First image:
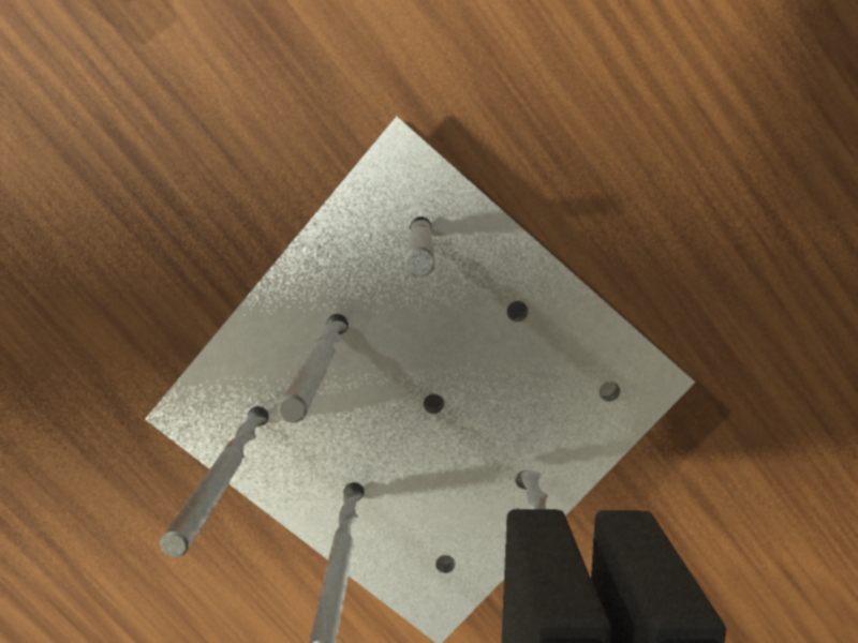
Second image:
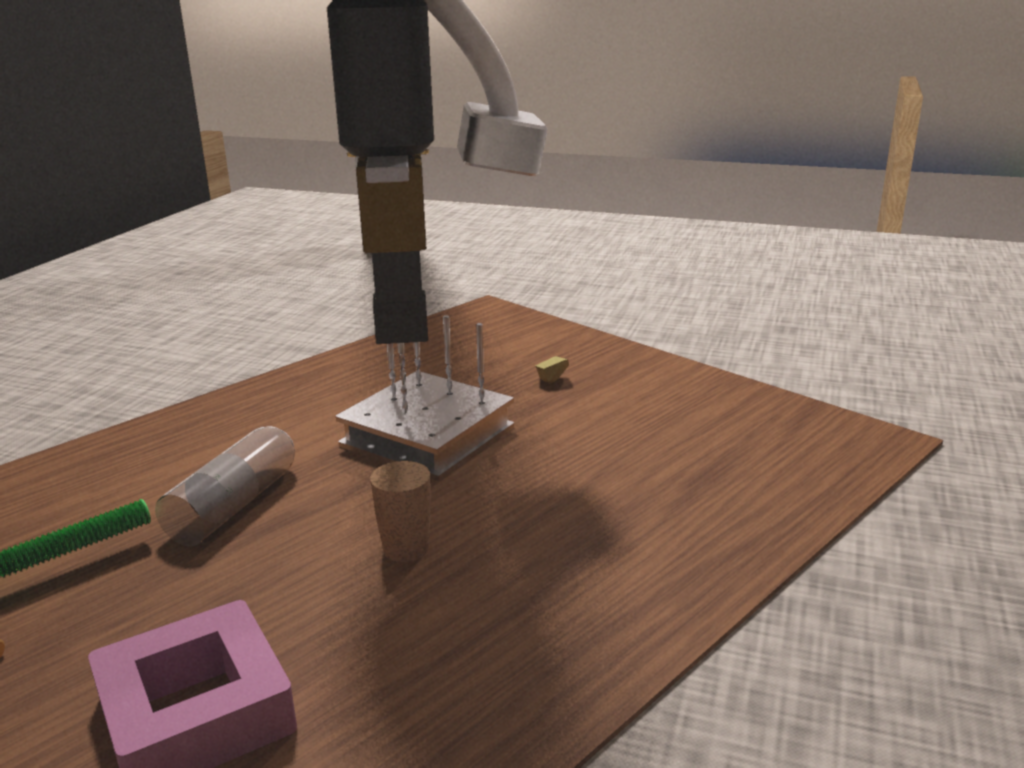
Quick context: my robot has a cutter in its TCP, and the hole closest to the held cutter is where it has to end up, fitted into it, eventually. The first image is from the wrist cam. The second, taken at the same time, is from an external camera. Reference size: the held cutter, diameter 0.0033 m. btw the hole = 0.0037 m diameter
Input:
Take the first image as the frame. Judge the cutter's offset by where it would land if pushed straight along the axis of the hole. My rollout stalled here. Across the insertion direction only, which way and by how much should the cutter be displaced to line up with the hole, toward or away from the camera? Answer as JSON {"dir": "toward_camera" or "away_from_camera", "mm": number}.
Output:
{"dir": "away_from_camera", "mm": 3.4}
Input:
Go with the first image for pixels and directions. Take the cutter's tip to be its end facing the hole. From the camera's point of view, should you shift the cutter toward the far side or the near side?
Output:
The far side
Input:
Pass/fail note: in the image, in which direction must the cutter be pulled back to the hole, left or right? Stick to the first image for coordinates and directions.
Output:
Left
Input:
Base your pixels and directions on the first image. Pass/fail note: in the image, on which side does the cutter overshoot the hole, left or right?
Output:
Right
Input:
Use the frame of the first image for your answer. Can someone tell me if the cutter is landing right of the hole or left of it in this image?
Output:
It's landing right of it.
